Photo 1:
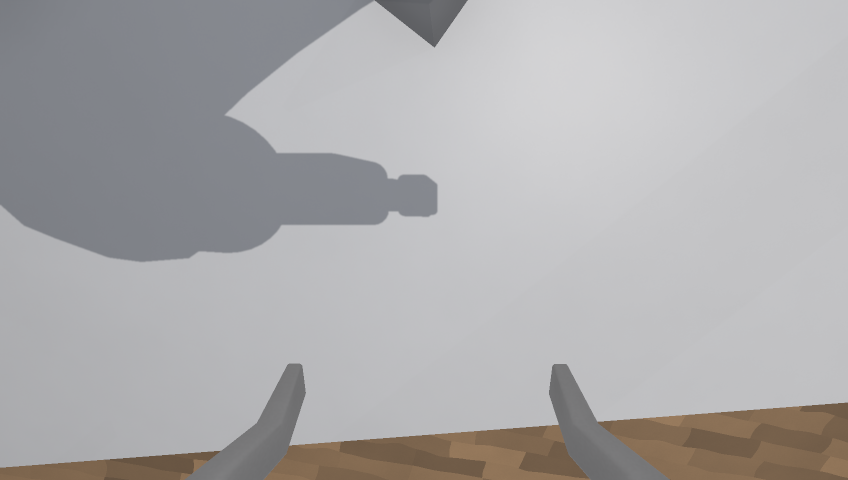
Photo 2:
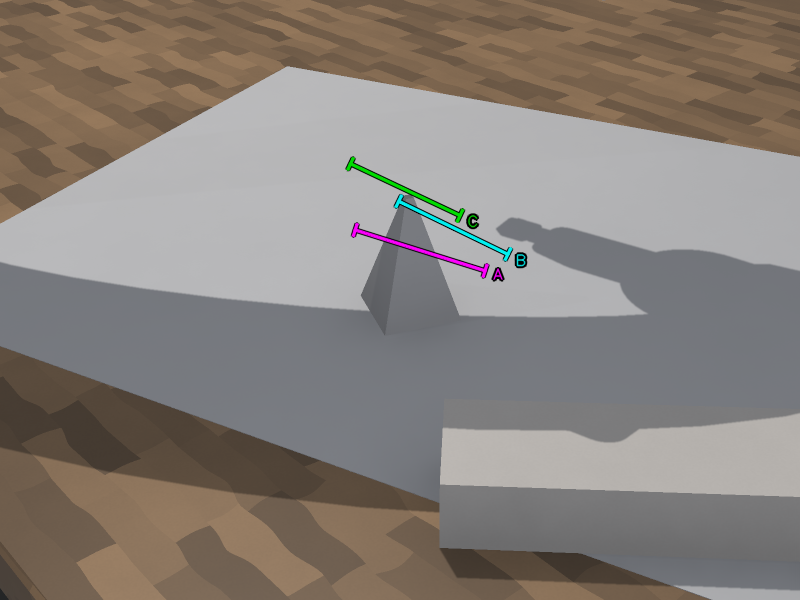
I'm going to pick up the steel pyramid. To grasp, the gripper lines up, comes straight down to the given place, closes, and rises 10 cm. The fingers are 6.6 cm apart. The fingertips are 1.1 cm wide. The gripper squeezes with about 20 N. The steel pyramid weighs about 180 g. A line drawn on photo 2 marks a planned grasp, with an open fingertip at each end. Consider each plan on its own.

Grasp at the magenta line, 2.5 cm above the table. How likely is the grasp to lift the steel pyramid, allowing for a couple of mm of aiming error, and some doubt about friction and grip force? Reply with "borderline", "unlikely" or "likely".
unlikely

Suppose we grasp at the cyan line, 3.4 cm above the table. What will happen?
The fingers miss it, and close on air.
